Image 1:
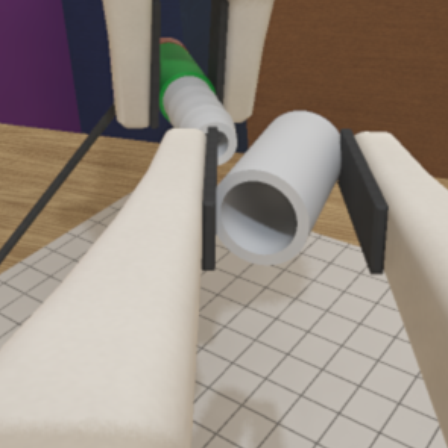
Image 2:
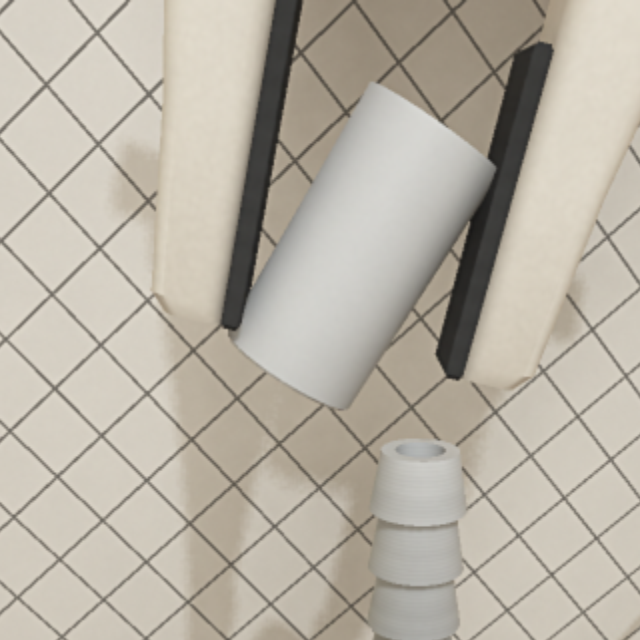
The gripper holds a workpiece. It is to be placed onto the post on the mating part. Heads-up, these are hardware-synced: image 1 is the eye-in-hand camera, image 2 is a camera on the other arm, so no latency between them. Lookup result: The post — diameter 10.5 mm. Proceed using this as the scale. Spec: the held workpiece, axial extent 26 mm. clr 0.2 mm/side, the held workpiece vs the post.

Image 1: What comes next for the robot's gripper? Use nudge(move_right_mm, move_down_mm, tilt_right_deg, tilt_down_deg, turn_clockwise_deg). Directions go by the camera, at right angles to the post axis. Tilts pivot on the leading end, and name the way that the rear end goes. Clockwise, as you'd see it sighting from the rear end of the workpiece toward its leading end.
nudge(-13.6, 1.0, 32, -1, 0)
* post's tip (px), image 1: (214,144)
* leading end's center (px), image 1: (303,150)
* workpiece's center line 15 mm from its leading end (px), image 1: (279,186)
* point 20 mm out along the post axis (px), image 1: (241,190)
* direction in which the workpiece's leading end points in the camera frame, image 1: [0.36, -0.24, 0.90]
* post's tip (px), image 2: (420,449)
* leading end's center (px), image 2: (288,371)
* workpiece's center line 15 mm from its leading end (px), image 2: (370,235)
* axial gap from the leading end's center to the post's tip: 0.0084 m
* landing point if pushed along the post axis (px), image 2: (289,453)
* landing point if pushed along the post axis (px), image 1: (288,134)
